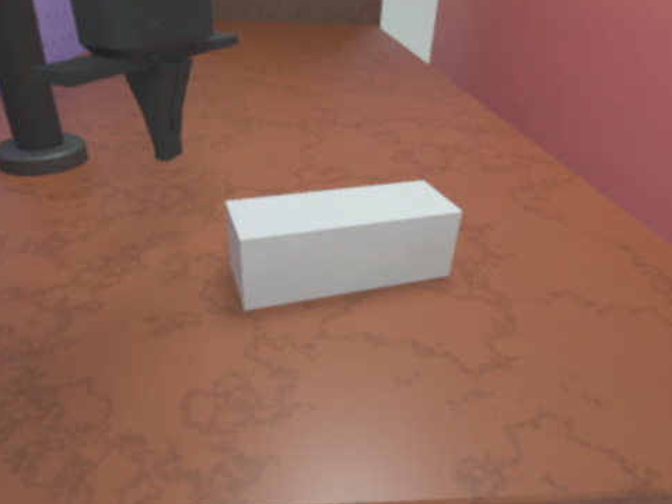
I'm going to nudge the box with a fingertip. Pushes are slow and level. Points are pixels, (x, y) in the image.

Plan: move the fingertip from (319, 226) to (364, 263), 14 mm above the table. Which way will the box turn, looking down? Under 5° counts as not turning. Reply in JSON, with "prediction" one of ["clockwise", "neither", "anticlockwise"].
{"prediction": "clockwise"}
